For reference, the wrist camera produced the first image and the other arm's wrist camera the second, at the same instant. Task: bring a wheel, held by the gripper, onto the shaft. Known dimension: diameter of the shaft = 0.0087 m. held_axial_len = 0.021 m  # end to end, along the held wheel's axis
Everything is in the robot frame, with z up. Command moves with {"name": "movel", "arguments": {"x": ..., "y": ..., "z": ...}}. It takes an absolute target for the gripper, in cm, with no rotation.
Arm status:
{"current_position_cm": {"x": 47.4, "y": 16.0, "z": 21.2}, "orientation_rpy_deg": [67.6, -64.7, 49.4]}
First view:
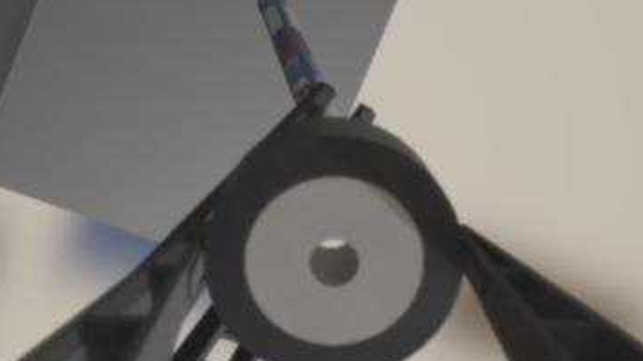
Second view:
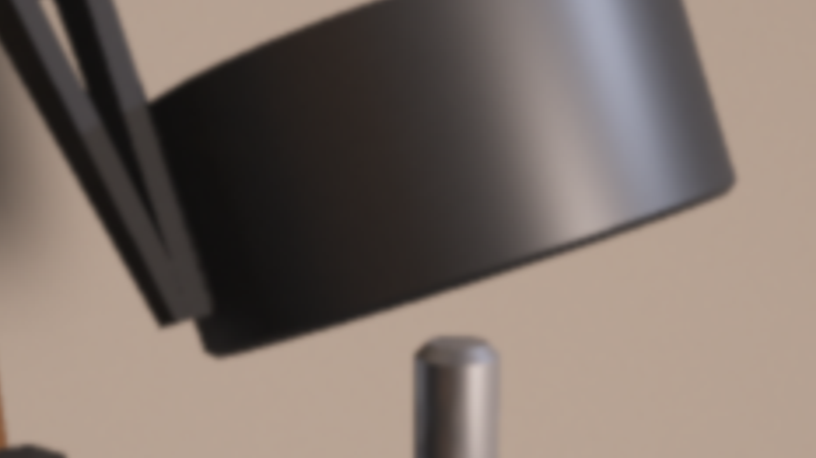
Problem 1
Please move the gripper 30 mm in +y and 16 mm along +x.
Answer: {"name": "movel", "arguments": {"x": 49.0, "y": 19.0, "z": 21.2}}
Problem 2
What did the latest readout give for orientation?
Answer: [67.6, -64.7, 49.4]
